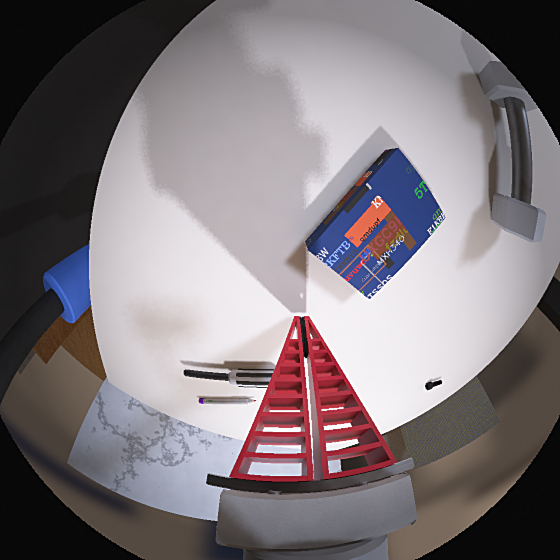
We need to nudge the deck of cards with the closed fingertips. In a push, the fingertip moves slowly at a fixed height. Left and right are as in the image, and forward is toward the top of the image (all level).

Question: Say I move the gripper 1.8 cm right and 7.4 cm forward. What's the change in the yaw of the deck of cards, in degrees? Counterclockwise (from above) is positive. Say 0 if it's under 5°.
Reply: -20
